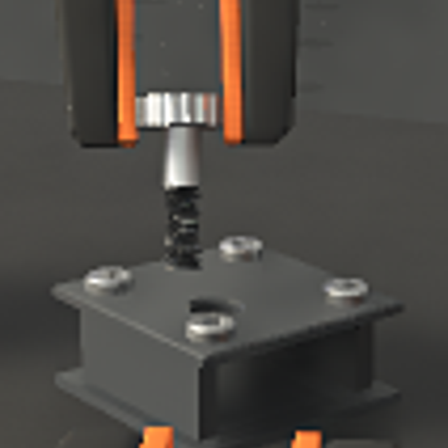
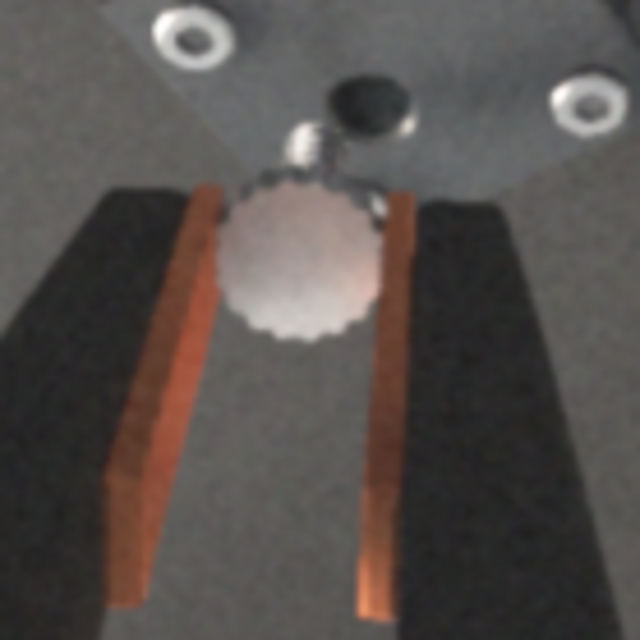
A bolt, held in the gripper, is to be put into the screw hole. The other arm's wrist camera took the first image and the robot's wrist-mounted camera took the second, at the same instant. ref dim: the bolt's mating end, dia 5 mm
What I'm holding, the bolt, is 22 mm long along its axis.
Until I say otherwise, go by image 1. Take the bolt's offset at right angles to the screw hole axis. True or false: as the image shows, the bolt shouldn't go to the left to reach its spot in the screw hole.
True
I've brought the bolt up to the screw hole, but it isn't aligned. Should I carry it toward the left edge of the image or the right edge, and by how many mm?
The right edge, 4.0 mm
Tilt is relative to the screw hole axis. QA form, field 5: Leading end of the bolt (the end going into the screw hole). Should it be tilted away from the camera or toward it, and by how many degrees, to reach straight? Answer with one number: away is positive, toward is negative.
20°
